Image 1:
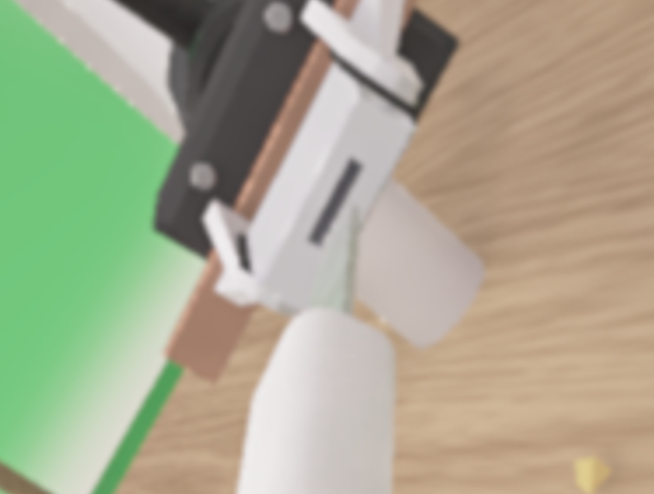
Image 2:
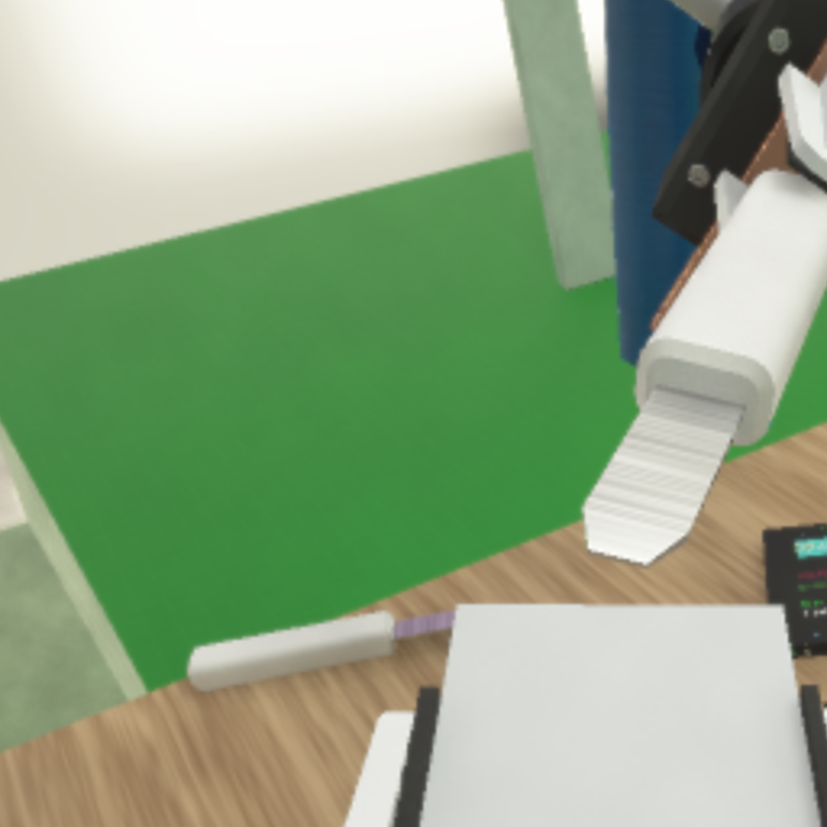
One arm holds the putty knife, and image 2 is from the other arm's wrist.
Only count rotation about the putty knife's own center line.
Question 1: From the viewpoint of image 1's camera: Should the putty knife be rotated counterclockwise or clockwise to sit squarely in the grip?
counterclockwise
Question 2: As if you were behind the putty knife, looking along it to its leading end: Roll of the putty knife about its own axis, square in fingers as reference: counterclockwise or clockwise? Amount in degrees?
24 deg clockwise
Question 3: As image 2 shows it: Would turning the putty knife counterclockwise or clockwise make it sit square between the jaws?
clockwise
